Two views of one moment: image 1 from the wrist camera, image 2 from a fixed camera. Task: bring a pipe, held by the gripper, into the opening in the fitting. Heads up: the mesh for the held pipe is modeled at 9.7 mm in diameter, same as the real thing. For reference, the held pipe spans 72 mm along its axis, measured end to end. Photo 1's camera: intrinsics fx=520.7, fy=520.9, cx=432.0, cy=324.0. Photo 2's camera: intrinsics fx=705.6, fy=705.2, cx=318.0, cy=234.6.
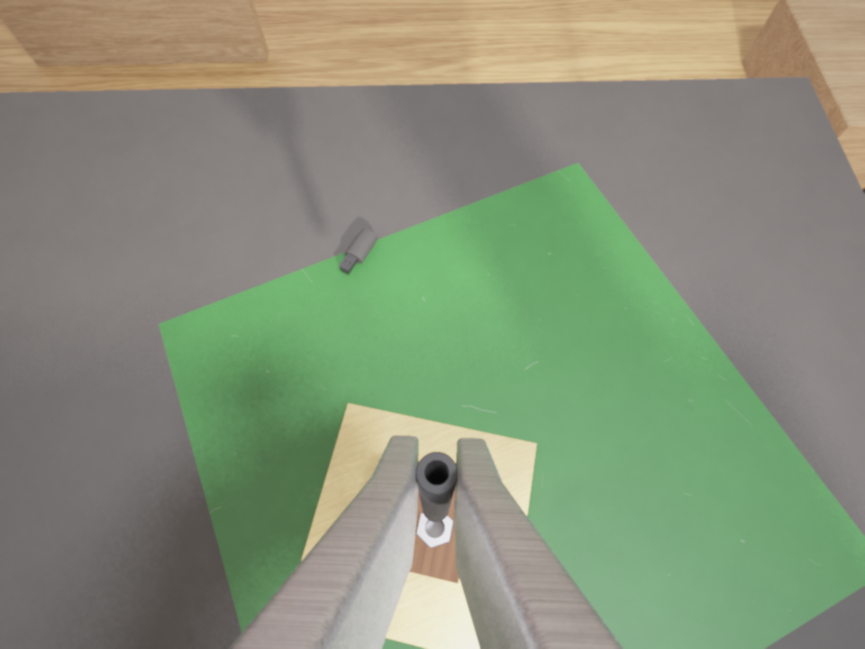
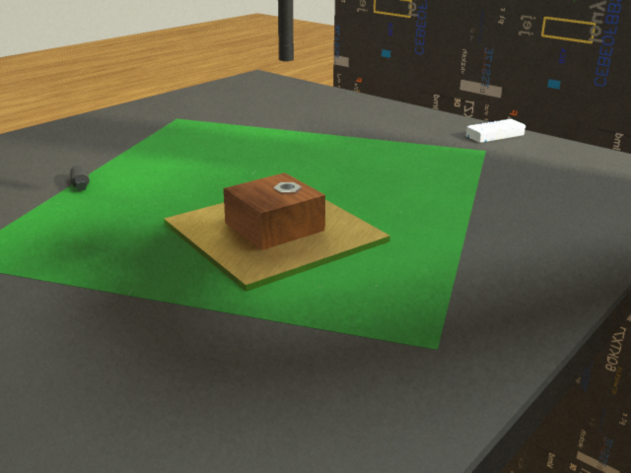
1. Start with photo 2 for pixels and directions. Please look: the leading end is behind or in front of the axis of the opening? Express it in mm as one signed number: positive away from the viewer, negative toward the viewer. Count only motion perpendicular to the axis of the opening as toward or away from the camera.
0
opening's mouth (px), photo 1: [434, 527]
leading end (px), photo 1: [435, 507]
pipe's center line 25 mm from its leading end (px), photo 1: [436, 498]
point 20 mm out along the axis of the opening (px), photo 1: [435, 524]
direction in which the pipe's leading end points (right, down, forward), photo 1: [0.00, 0.43, 0.90]
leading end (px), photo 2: [286, 59]
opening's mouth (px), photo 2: [287, 186]
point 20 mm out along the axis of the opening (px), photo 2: [287, 159]
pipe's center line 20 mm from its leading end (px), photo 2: [285, 27]
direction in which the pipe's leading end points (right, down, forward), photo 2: [-0.01, 0.89, 0.45]
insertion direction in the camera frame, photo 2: [-0.01, 0.89, 0.45]
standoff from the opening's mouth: 88 mm
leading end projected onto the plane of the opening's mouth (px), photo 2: [287, 186]
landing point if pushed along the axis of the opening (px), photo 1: [435, 527]
